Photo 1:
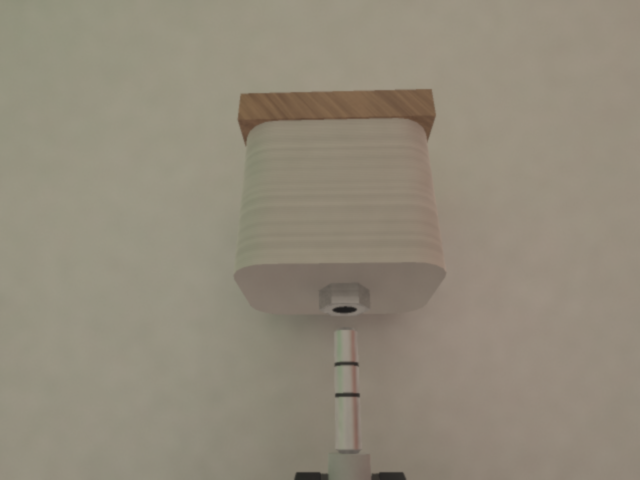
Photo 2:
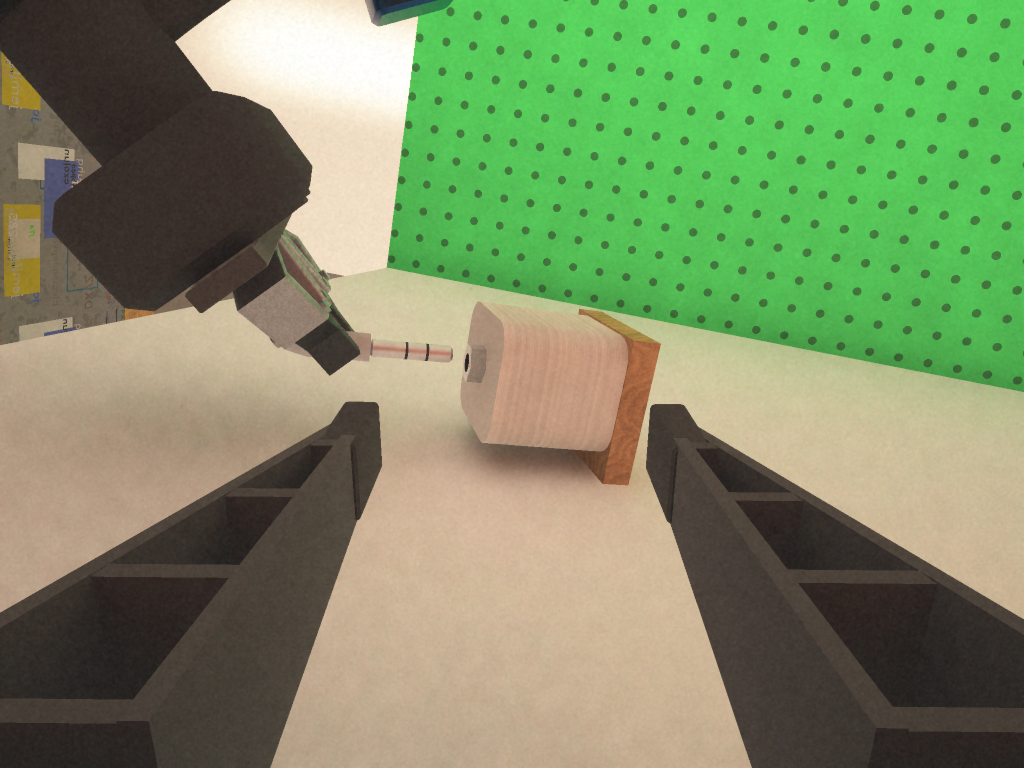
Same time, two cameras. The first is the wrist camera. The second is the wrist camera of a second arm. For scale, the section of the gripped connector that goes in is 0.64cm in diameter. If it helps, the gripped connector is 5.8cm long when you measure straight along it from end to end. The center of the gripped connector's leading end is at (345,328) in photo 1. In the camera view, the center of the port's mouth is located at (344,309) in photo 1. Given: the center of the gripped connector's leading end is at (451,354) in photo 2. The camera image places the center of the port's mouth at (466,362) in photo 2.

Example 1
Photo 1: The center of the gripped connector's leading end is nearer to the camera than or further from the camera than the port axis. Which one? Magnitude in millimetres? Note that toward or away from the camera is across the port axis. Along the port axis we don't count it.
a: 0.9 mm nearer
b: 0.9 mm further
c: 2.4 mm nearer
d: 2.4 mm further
c

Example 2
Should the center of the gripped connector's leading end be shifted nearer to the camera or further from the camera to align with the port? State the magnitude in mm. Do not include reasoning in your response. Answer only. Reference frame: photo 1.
2.4 mm further

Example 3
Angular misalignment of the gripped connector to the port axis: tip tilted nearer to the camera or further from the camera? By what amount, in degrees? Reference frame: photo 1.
1° nearer
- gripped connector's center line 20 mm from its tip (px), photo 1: (347,408)
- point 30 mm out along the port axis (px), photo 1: (347,425)
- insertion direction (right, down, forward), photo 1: [0.00, -0.90, 0.44]
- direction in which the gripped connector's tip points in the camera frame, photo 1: [0.00, -0.91, 0.41]
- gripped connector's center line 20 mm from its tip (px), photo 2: (397,349)
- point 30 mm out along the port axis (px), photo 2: (386,353)
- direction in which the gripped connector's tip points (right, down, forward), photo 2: [0.96, 0.07, 0.27]
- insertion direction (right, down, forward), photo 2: [0.96, 0.10, 0.28]
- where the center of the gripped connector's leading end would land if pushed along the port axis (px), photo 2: (467,356)
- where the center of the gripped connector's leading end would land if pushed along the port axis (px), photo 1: (344,307)

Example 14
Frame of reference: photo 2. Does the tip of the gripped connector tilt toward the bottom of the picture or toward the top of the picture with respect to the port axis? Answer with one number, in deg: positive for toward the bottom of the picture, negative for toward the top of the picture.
-1

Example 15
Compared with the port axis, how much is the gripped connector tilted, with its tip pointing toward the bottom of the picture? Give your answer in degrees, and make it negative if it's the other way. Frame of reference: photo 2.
-1
